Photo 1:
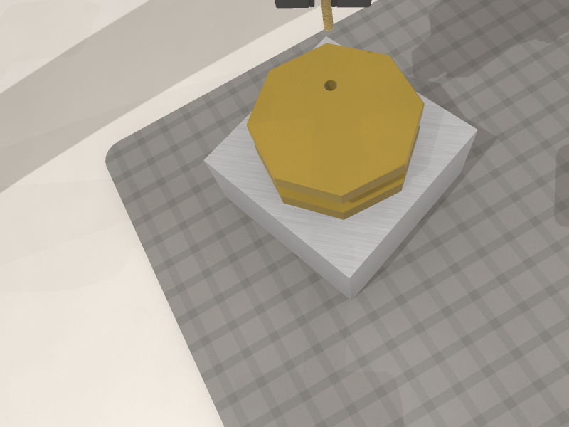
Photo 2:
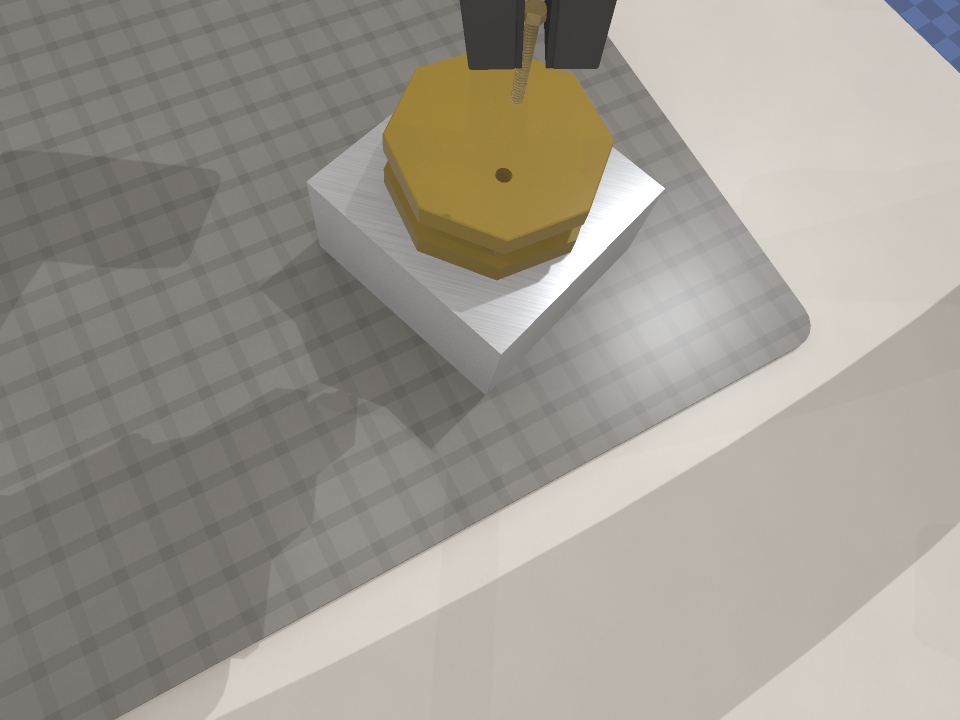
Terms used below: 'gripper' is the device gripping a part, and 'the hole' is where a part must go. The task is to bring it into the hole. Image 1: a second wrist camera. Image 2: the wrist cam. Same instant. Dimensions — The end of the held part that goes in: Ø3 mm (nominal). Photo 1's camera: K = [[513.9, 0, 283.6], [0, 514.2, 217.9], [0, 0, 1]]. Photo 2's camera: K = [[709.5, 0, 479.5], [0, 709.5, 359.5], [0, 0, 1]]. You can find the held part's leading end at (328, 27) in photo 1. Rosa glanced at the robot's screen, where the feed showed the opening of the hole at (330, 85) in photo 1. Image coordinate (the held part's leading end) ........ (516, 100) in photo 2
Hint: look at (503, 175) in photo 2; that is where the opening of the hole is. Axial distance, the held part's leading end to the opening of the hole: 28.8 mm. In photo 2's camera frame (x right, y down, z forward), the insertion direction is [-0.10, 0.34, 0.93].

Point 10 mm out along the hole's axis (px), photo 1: (328, 67)
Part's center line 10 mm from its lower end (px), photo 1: (326, 4)
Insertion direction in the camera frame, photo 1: [0.14, 0.36, 0.92]
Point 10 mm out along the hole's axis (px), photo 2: (509, 151)
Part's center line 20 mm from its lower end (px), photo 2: (532, 24)
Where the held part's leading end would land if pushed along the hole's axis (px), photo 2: (499, 176)
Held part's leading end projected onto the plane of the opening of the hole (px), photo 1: (333, 84)

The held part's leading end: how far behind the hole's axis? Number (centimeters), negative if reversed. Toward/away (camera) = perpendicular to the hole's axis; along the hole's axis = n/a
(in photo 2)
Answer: -0.1

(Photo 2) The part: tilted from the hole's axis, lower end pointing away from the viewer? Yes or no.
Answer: No

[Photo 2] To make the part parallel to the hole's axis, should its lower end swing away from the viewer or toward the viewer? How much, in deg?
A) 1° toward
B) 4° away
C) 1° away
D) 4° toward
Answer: B

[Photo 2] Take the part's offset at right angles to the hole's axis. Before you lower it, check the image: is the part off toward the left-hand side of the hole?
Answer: Yes

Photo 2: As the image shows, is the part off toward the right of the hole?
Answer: No

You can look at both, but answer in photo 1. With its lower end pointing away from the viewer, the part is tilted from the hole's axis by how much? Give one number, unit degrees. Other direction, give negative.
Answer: 4
